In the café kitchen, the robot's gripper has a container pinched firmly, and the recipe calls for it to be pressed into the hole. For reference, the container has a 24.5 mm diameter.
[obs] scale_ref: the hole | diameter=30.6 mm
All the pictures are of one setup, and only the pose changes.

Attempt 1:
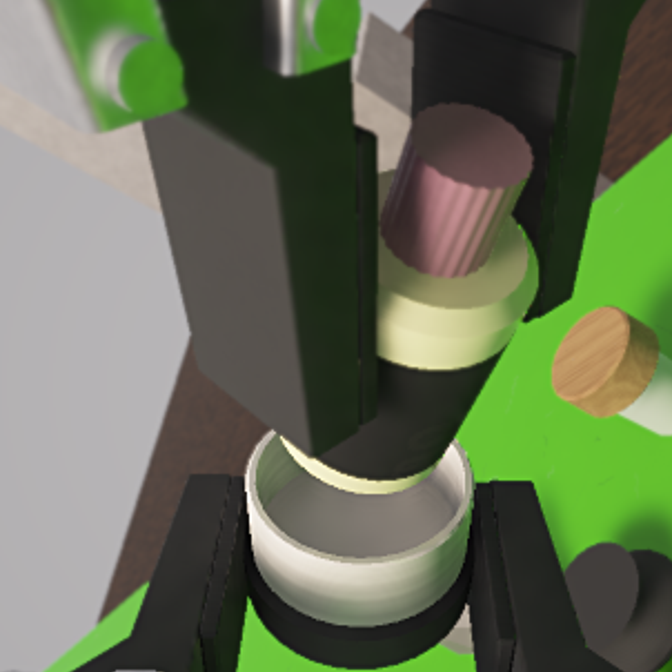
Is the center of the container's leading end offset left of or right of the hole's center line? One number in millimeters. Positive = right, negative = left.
-0.2
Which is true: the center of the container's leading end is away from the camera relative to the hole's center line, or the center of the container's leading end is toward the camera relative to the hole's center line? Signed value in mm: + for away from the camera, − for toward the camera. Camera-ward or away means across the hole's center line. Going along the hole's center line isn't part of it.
0.0
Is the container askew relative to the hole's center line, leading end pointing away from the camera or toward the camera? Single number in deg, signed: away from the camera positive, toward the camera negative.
13

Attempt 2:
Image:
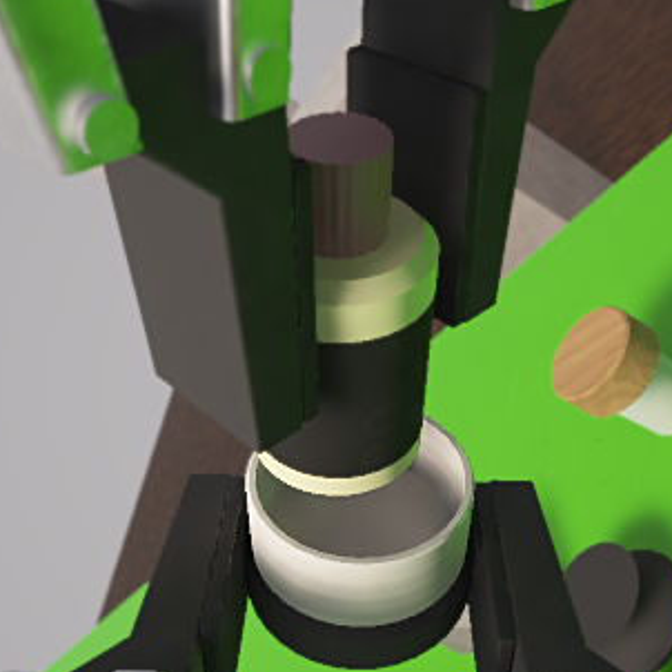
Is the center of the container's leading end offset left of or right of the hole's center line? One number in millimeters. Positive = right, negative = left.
-3.4
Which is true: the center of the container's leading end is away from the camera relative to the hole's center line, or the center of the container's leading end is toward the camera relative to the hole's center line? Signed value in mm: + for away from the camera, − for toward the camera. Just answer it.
4.4
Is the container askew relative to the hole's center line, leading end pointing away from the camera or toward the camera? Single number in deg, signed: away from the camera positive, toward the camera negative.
2

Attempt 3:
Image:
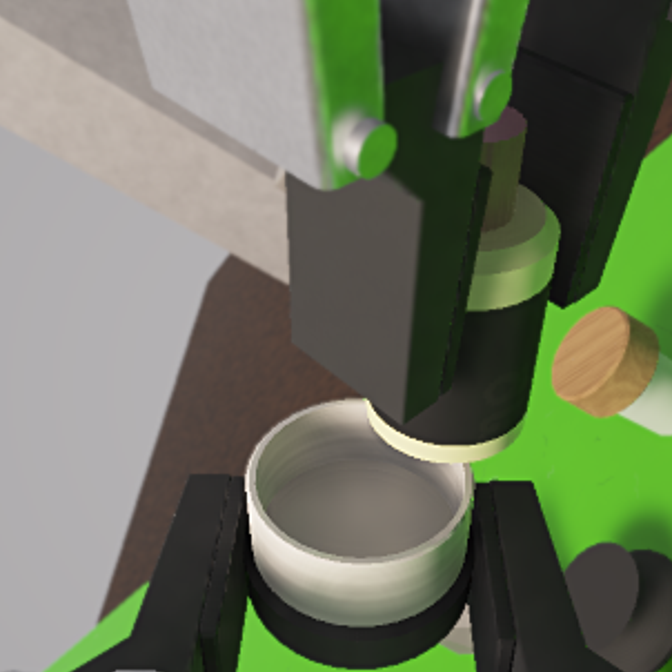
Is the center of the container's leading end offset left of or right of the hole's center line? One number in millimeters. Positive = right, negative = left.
12.1
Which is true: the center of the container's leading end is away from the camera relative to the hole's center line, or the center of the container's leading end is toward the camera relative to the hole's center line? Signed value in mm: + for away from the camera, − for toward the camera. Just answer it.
13.5
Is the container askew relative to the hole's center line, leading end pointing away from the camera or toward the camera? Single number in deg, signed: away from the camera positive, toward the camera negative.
0

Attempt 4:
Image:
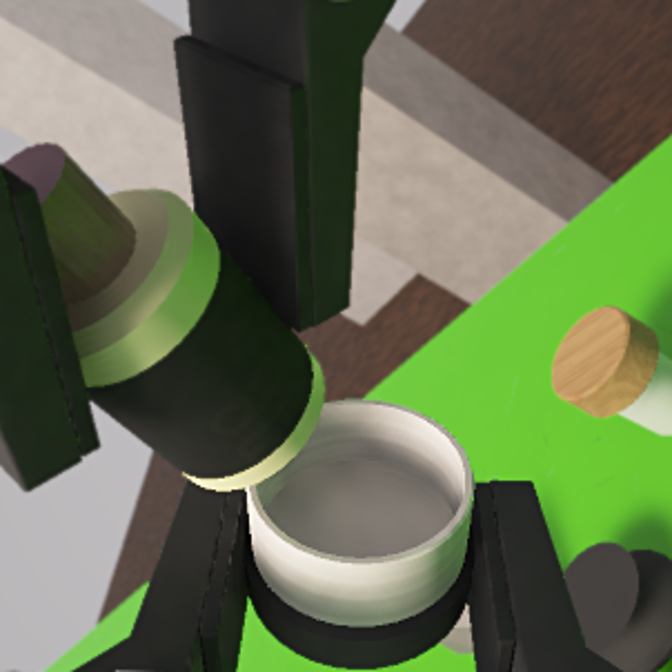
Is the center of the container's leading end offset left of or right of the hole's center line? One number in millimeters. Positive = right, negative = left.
-15.0
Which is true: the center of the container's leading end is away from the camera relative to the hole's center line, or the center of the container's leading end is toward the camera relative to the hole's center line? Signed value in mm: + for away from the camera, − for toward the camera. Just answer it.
4.3
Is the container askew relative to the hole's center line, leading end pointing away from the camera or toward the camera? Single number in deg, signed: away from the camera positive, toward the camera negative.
13

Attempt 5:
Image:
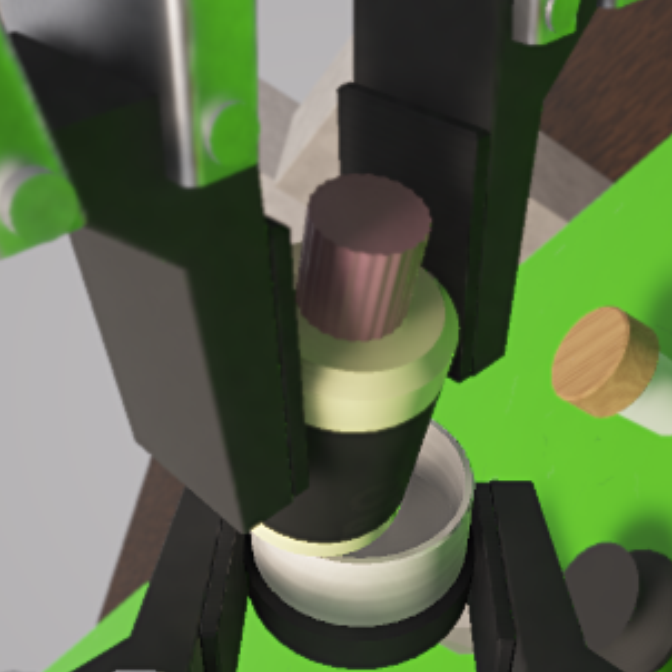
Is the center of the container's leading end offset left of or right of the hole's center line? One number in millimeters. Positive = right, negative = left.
-6.6
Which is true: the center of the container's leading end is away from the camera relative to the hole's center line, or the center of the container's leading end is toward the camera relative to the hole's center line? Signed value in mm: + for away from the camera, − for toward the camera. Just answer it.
-5.0
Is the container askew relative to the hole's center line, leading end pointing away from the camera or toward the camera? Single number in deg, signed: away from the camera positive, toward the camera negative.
9

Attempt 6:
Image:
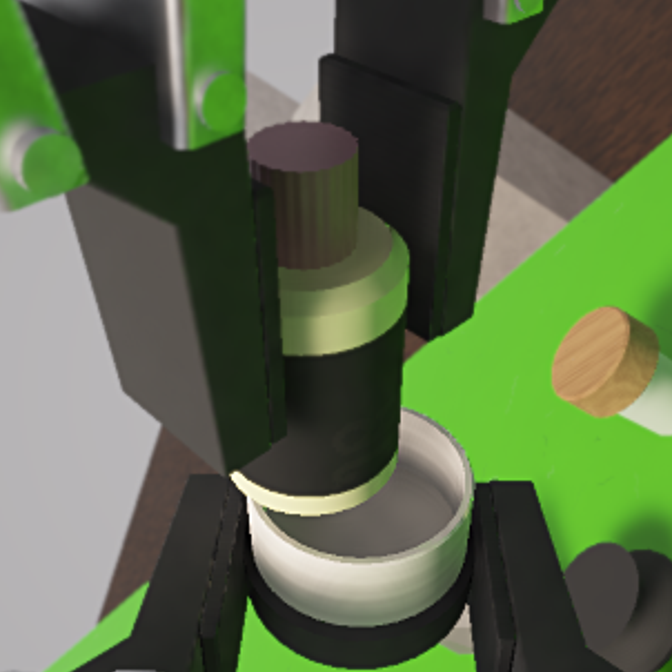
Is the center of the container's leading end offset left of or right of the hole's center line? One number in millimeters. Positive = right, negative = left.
-6.9
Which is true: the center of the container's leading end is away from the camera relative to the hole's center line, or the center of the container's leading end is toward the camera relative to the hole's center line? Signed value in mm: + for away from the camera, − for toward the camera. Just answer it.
0.5
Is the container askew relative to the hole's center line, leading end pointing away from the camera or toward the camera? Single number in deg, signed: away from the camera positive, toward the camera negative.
0
